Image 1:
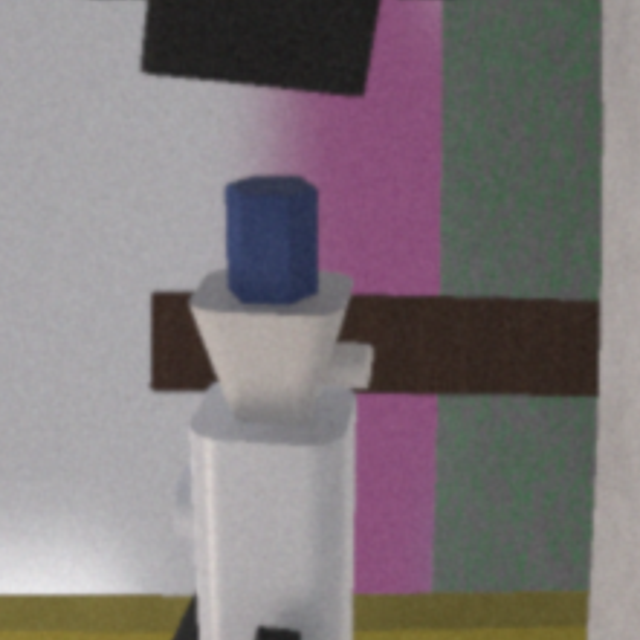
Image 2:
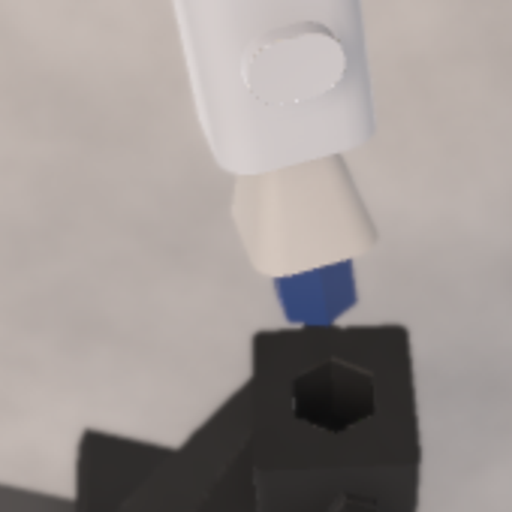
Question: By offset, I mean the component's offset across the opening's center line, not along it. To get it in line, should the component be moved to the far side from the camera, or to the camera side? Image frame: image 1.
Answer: To the far side from the camera, 1.0 mm.

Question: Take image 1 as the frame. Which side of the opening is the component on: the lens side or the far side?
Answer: the lens side

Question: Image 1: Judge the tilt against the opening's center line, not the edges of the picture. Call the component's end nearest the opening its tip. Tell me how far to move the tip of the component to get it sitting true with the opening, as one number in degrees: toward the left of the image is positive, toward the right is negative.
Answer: -9°

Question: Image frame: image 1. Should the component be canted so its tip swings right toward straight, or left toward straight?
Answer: Right

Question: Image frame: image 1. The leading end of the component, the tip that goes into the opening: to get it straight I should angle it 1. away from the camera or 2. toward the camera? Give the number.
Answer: 2

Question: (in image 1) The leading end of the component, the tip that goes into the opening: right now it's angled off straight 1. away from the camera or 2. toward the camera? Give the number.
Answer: 1

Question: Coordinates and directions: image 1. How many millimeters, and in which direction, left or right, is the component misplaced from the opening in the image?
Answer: 3.7 mm, right

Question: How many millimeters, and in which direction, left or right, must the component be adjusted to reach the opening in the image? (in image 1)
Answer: 3.7 mm, left

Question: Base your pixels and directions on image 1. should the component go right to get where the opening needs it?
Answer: no
